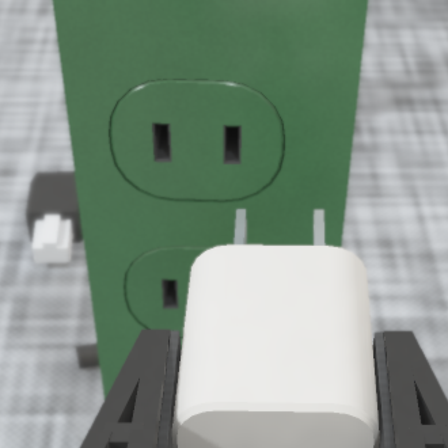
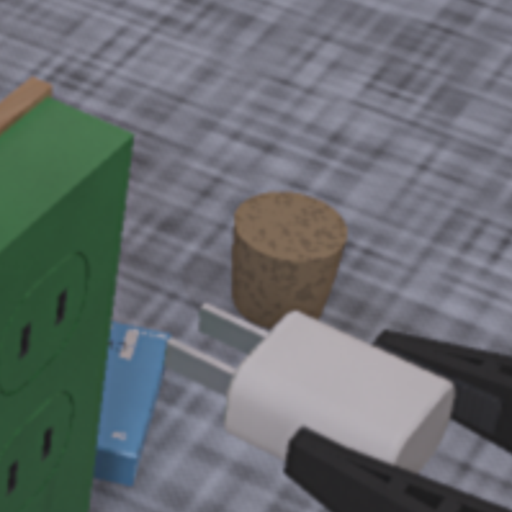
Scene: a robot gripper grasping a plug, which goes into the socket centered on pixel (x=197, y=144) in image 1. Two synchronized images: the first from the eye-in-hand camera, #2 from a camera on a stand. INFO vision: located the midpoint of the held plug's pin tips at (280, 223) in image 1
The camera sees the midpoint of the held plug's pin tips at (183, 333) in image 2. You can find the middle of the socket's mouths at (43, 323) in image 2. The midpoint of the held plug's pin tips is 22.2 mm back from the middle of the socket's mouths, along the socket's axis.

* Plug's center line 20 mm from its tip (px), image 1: (278, 302)
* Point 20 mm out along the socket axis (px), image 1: (189, 210)
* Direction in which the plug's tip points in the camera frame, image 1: [0.03, -0.71, 0.70]
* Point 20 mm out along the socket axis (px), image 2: (132, 367)
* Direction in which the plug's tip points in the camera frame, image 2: [-0.78, -0.36, 0.51]
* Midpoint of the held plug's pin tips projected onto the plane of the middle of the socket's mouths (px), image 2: (85, 287)
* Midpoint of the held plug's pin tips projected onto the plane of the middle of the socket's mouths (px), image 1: (280, 149)

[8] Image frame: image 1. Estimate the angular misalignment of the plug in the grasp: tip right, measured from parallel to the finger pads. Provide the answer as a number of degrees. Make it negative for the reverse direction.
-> +0.6

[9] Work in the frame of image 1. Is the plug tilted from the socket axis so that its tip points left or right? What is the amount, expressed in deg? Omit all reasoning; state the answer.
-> 0.7° right

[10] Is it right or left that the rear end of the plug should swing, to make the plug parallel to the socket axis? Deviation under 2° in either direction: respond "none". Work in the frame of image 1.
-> none

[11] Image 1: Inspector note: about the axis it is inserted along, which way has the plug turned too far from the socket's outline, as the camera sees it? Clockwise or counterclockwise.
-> counterclockwise

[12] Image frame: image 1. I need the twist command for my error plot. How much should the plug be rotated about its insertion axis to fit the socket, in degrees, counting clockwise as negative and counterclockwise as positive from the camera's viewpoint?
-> -1.9°

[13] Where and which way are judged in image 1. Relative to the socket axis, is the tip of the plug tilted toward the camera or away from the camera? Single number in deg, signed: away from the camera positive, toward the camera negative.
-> +0.5

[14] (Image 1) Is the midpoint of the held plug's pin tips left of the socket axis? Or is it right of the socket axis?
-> Right

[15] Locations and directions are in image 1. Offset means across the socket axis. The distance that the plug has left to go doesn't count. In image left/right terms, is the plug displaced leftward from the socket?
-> No
